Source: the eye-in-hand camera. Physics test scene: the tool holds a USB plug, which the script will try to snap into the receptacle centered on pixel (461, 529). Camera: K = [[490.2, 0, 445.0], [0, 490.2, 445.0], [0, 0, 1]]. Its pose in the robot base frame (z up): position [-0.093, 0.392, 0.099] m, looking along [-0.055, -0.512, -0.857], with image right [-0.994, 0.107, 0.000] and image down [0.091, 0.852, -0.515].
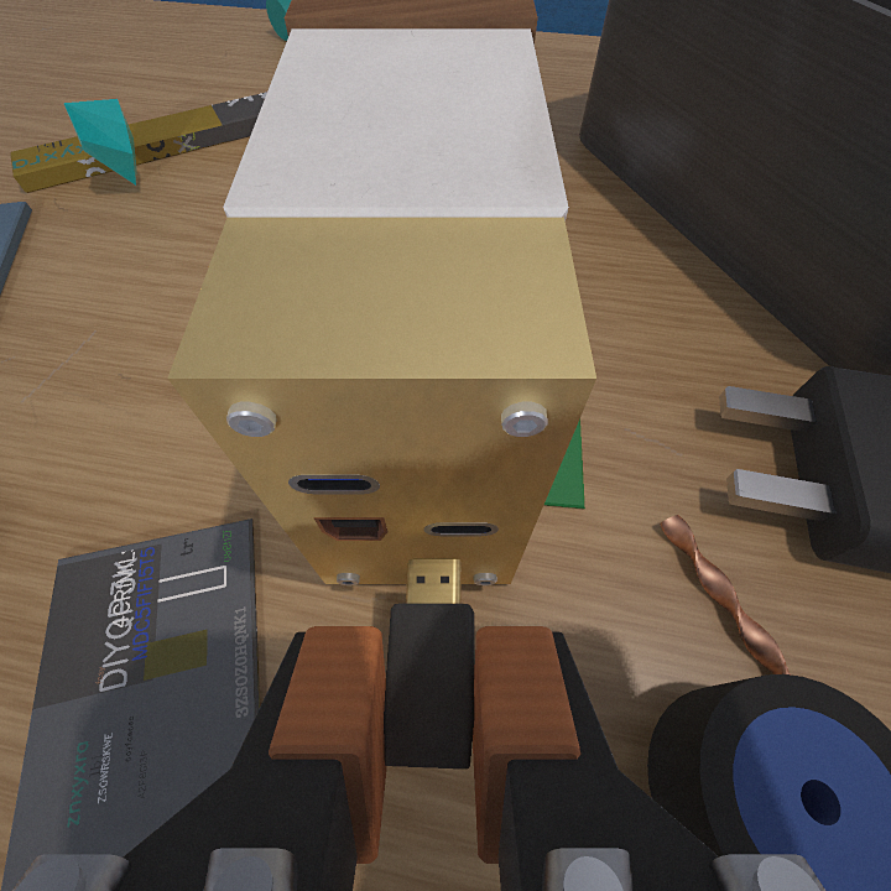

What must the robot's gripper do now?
Swing the USB plug's back end 3° to the near side, pivoting on its tip. Twist it 7° clockwise, as seen from its back end. Shift the USB plug 4 mm right and 6 mm to the near side. Then push it straight in.
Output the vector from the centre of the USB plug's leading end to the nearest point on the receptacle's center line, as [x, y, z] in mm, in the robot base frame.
[-4.0, 0.4, 6.0]
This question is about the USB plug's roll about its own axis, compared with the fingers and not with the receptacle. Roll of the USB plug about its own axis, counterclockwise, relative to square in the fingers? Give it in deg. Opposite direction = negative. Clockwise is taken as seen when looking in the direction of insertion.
7
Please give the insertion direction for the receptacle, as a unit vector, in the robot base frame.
[-0.11, -0.99, 0.00]
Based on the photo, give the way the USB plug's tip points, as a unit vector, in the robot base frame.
[-0.13, -0.99, 0.05]
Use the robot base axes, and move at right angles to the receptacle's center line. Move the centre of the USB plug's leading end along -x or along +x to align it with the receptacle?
-x
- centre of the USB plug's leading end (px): (434,559)
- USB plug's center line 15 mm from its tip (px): (431,665)
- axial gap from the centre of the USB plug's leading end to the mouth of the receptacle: 3 mm
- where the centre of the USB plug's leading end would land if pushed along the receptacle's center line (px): (434,543)
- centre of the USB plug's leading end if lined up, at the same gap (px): (461,546)
